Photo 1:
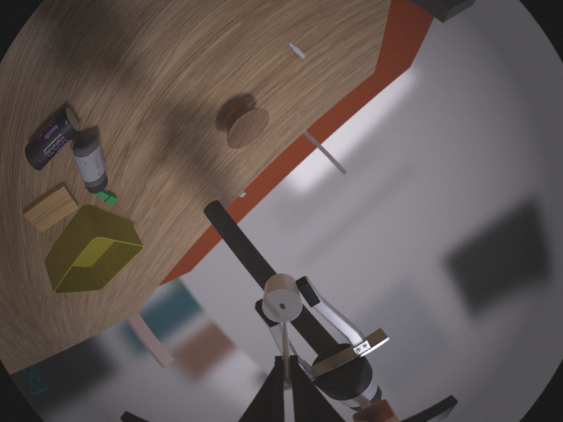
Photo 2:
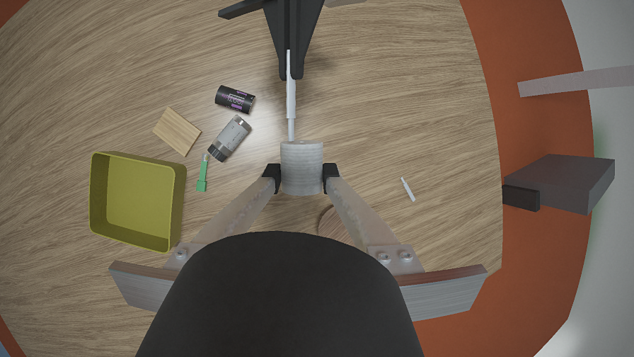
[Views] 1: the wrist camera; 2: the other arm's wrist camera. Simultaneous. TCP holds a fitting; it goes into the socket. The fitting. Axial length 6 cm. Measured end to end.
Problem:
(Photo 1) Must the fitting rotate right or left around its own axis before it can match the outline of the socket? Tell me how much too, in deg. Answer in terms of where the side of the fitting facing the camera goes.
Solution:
Hard to tell from this view: somewhere between 59° left and 18° left. A closer look or another angle would help.

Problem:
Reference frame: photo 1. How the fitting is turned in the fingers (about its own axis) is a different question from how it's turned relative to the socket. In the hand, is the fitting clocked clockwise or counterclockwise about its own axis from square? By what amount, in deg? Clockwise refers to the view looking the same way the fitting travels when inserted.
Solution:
Can't tell exactly from this view: probably between 9° clockwise and 32° counterclockwise. A closer look or another angle would help.

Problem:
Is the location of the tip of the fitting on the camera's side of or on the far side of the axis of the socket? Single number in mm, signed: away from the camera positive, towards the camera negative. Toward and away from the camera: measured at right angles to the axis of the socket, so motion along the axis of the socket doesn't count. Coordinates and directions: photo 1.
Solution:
+15
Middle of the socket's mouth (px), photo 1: [282, 306]
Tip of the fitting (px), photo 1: [284, 324]
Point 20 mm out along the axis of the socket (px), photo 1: [282, 319]
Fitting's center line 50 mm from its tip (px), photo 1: [286, 369]
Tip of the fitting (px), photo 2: [291, 140]
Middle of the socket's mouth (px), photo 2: [301, 142]
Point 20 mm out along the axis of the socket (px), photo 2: [301, 113]
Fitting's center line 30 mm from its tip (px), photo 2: [290, 94]
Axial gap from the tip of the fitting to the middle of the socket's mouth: 2 mm
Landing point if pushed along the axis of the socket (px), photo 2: [291, 144]
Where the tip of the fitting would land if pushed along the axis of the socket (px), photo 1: [284, 323]

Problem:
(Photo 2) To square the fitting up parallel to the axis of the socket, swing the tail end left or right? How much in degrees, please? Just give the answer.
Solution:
0°
